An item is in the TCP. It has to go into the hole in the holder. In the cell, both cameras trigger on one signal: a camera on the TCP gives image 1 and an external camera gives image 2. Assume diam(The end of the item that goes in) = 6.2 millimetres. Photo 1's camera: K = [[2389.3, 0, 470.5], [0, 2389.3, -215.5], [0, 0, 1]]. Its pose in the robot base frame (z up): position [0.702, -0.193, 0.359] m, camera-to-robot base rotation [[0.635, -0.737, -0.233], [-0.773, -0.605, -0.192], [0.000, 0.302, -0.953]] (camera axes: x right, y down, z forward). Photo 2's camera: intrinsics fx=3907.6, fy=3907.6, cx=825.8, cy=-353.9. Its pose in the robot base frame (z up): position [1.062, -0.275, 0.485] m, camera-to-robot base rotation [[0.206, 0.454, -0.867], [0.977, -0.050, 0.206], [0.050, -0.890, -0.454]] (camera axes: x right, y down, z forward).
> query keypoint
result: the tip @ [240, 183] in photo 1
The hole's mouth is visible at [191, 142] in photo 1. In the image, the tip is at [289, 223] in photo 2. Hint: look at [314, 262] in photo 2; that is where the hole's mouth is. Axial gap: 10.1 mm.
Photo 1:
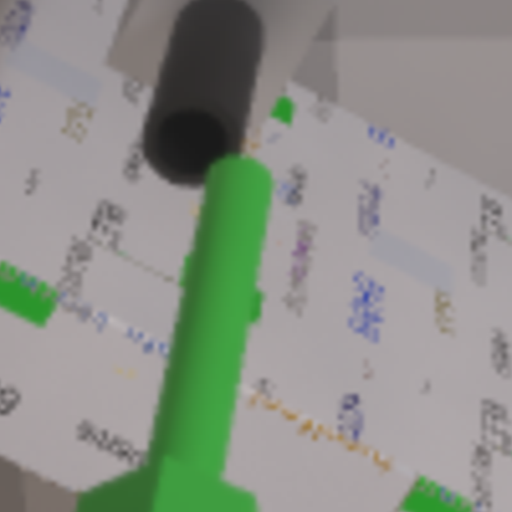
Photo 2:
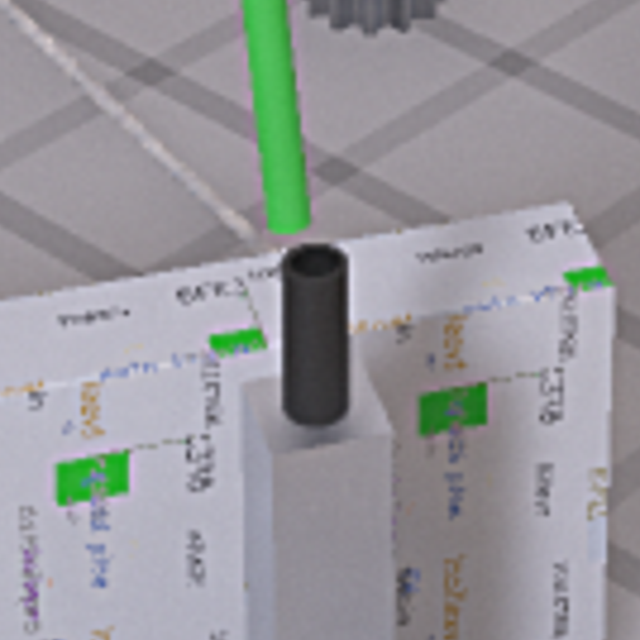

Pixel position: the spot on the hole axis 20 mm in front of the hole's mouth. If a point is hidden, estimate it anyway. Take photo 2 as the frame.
[313, 145]

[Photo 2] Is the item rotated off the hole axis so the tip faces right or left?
Right

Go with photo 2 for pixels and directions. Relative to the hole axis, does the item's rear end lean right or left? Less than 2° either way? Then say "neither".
Left

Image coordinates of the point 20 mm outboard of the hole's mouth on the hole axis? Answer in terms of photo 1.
[166, 244]

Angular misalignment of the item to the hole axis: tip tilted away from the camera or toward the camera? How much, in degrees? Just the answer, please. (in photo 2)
8° toward

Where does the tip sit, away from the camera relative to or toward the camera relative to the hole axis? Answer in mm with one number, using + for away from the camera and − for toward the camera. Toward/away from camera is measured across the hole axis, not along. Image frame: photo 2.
-4.4

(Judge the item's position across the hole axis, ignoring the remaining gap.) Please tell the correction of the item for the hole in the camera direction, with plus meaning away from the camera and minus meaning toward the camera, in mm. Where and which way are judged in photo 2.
+4.4 mm

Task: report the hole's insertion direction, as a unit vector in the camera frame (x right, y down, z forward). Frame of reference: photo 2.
[-0.05, 0.89, 0.45]

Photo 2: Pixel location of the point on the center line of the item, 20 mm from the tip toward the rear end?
[275, 94]

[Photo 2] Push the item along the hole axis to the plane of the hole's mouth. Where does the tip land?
[290, 282]

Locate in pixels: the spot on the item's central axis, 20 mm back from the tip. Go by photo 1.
[211, 326]

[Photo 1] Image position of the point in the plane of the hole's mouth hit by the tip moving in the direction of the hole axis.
[249, 134]

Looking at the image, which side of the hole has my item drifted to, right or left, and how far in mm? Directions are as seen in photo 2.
Left, 3.4 mm

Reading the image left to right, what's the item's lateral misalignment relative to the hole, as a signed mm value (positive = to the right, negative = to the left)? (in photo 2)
-3.4 mm

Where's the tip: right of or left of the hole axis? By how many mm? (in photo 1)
5.2 mm right

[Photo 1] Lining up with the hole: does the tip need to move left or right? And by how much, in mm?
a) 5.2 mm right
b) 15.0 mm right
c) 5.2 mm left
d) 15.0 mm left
c
